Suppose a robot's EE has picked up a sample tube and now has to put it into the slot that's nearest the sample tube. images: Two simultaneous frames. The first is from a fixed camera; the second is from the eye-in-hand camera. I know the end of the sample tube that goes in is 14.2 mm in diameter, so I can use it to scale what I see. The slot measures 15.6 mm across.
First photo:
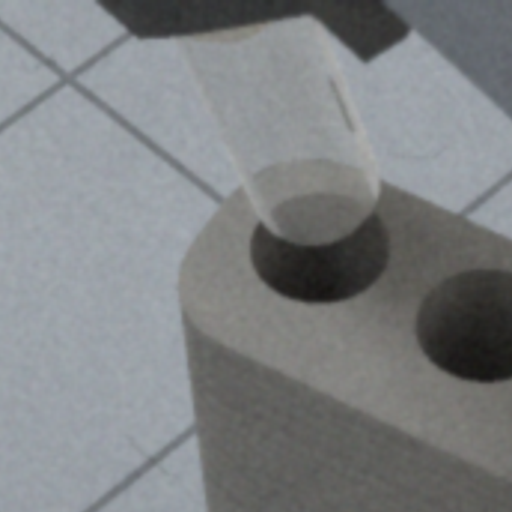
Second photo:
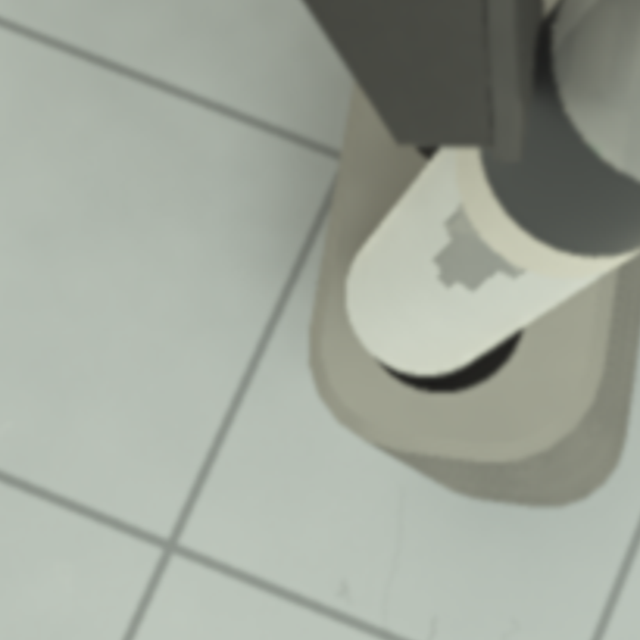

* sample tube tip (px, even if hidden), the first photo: x=316, y=187
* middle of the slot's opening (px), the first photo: x=320, y=247
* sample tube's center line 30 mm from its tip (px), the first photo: x=265, y=70
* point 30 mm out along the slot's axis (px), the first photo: x=306, y=64
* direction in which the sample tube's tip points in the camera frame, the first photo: [0.07, 0.25, 0.97]
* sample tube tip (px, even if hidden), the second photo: x=423, y=297
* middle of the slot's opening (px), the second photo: x=444, y=312
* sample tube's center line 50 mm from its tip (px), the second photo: x=558, y=175
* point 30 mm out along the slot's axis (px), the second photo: x=397, y=251
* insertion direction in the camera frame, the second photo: [-0.01, 0.23, 0.97]
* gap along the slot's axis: 9 mm
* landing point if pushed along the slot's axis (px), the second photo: x=436, y=314
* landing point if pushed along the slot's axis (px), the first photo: x=321, y=242
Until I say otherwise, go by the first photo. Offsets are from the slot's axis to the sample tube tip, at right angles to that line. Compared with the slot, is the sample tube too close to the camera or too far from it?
Too far
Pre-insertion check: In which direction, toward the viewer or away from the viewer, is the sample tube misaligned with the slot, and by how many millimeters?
Away from the viewer, 1 mm
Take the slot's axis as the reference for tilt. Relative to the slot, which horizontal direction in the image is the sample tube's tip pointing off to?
Right
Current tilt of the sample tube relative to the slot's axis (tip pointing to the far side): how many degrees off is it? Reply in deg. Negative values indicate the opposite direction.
16
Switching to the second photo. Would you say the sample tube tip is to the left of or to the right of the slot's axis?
left
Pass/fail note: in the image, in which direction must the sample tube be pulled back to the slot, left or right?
Right
